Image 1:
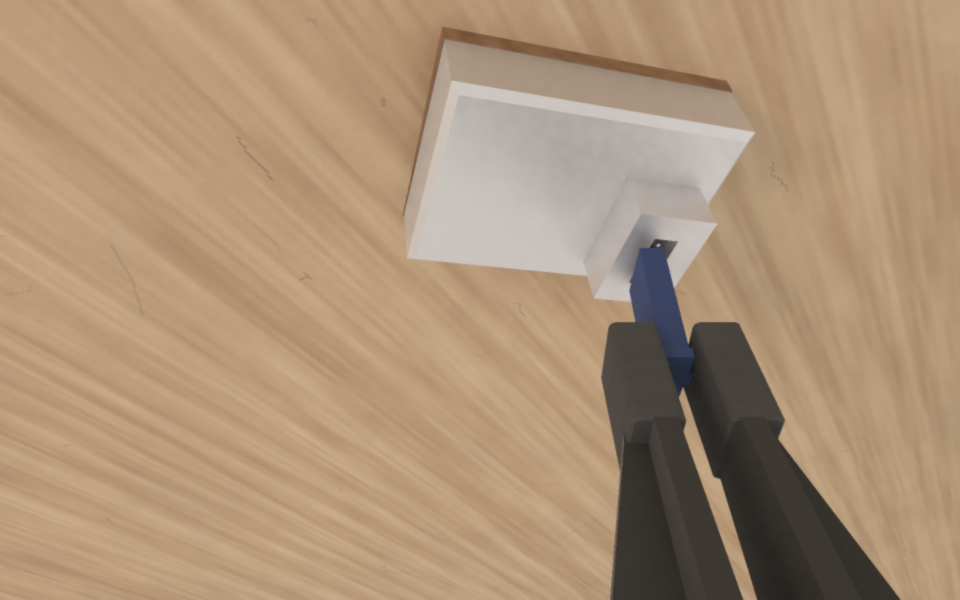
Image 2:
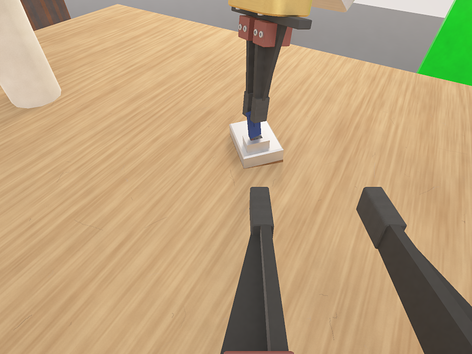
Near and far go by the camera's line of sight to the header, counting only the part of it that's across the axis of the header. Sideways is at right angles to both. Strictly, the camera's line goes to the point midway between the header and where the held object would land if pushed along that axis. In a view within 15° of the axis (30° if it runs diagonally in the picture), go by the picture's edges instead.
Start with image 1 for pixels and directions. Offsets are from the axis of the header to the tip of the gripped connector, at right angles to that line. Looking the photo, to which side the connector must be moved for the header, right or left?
Right
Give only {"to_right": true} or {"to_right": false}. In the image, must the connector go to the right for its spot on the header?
{"to_right": true}
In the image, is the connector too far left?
Yes
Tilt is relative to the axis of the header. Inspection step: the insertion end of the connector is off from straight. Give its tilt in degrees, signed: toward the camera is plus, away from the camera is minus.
-3°
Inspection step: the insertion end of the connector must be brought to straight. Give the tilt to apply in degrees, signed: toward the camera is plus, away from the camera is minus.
3°
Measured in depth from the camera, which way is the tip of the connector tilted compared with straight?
Away from the camera
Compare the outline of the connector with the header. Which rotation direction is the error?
Counterclockwise
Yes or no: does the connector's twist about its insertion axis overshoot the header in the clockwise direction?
No
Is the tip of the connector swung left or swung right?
It's swung right.
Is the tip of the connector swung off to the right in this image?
Yes.
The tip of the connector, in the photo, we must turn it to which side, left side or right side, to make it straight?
left
